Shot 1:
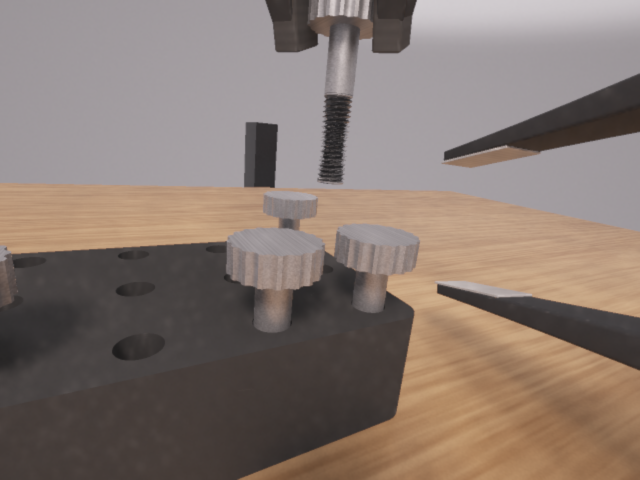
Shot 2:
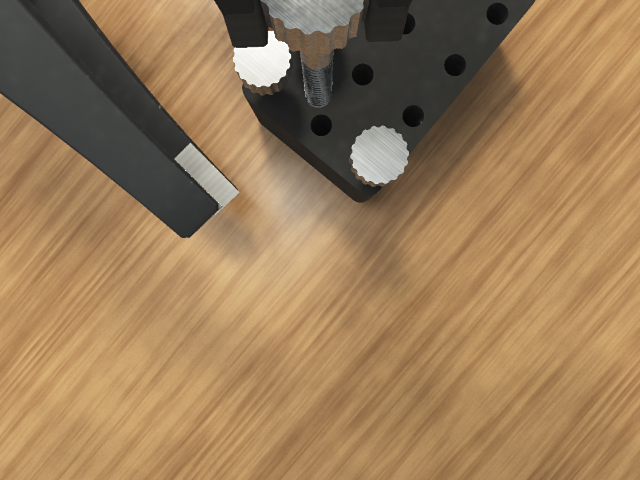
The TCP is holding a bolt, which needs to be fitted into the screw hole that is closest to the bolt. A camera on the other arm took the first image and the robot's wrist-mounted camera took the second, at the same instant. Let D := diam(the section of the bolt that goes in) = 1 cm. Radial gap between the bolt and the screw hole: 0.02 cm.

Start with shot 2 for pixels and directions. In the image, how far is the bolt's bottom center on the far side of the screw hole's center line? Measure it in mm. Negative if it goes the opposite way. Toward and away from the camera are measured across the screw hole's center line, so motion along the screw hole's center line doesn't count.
0.0
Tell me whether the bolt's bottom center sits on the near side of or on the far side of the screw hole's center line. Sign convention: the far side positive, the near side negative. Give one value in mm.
0.0
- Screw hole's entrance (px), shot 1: (319, 268)
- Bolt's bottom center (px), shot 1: (330, 182)
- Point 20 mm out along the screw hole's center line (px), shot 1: (324, 217)
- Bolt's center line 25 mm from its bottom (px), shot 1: (337, 108)
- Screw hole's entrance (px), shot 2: (321, 125)
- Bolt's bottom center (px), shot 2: (318, 95)
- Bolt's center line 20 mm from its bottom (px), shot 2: (317, 68)
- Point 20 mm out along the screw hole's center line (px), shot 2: (320, 108)
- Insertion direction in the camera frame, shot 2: [0.01, -0.01, 1.00]
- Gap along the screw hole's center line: 33.0 mm
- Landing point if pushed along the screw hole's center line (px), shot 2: (319, 125)
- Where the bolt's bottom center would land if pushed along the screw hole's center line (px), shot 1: (321, 268)
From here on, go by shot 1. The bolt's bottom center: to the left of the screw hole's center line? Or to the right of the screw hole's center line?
Right
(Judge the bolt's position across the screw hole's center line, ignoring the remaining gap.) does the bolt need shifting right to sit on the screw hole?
no
